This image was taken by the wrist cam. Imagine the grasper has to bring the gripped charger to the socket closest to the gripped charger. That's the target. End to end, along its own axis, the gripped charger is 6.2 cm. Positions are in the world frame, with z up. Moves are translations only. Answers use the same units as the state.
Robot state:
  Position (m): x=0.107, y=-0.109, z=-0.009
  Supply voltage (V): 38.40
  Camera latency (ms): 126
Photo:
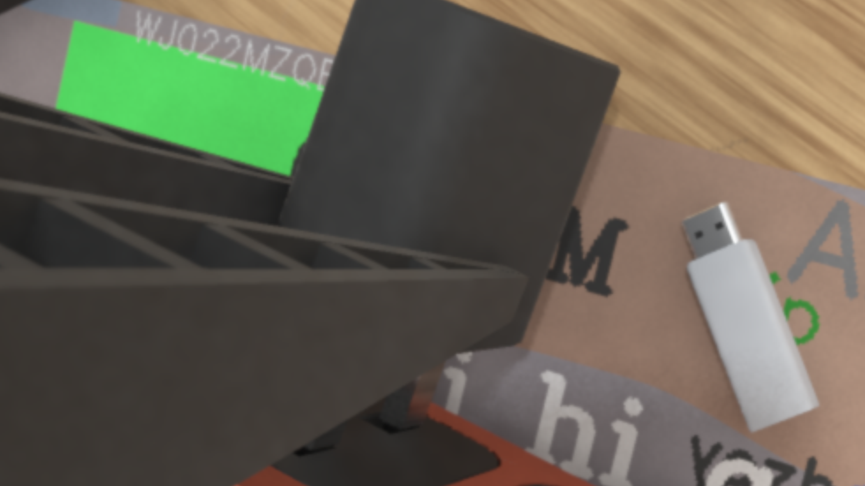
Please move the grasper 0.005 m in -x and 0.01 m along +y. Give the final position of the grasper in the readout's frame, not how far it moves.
x=0.102, y=-0.099, z=-0.009
